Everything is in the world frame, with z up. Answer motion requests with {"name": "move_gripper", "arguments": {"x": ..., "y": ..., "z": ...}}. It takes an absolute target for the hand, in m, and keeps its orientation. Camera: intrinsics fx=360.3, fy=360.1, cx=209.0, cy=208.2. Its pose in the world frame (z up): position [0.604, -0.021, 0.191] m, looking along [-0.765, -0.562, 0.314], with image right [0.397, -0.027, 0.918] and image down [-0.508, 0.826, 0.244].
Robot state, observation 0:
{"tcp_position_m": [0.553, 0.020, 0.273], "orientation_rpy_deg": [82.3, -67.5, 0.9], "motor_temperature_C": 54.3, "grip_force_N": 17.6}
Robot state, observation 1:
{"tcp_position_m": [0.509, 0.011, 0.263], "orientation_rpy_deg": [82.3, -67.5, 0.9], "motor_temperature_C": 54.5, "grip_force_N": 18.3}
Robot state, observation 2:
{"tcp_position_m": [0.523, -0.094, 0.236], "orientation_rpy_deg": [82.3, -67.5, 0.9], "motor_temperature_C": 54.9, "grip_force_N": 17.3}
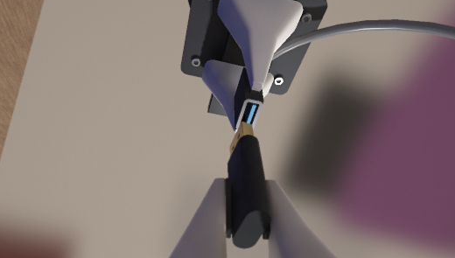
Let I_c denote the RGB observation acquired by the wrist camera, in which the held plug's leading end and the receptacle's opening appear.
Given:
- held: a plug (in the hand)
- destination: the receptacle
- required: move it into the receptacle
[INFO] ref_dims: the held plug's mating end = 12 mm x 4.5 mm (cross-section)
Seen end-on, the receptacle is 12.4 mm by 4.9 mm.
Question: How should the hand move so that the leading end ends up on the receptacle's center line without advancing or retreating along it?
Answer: {"name": "move_gripper", "arguments": {"x": 0.526, "y": -0.094, "z": 0.238}}
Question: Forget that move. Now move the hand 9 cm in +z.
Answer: {"name": "move_gripper", "arguments": {"x": 0.523, "y": -0.094, "z": 0.326}}
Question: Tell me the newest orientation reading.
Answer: [82.3, -67.5, 0.9]
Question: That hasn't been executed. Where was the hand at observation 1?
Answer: [0.509, 0.011, 0.263]
